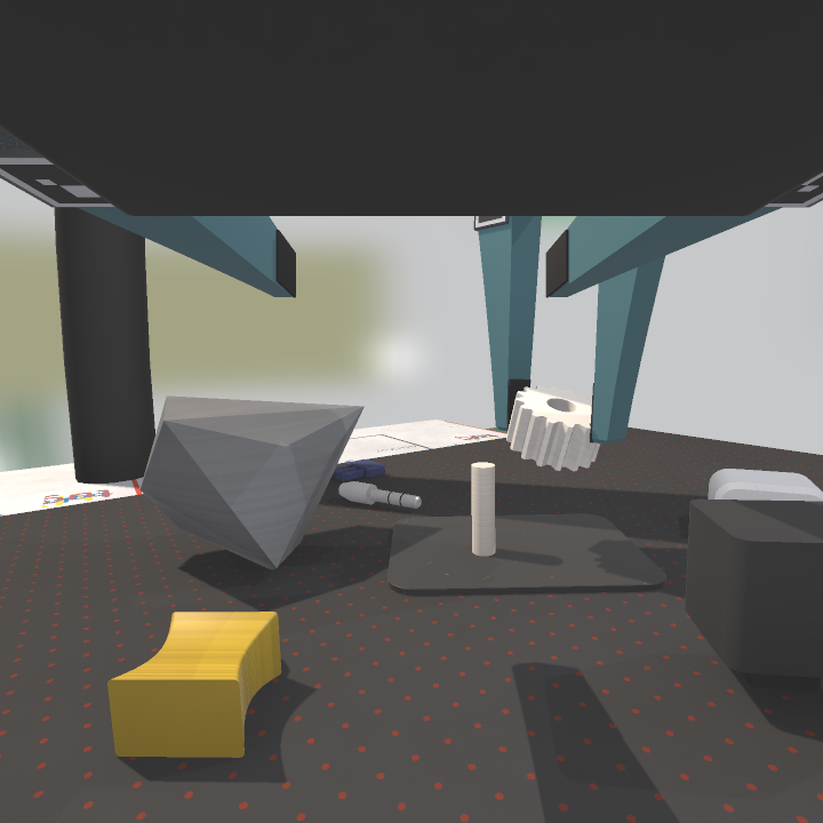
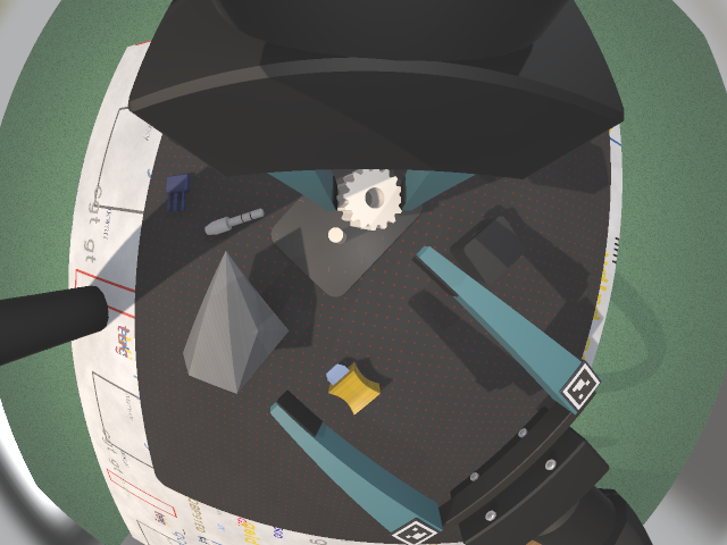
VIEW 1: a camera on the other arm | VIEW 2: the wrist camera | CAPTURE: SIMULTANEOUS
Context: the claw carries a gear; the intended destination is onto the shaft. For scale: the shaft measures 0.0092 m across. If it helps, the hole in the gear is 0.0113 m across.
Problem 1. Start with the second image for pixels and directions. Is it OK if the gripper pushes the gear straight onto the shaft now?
Not yet. Swing the gear's tail end 20 degrees left and 7 degrees toward the top of the picture, pivoting on its leading end. Move the gear 16.8 mm left and 20.7 mm toward the bottom of the picture. Then slide it straight on.
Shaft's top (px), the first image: [483, 465]
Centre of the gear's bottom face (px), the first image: [550, 446]
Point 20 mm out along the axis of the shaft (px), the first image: [482, 414]
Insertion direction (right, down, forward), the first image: [0.02, 0.99, 0.13]
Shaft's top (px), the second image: [335, 234]
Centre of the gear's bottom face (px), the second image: [363, 199]
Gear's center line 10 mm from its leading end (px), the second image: [369, 198]
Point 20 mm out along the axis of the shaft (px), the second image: [332, 232]
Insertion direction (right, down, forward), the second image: [0.00, -0.08, 1.00]
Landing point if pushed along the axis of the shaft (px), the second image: [363, 201]
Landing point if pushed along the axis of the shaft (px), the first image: [549, 462]
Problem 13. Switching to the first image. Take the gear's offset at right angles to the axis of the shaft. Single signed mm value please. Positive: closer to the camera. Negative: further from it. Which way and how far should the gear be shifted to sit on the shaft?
6.9
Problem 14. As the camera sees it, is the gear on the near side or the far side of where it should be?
the far side
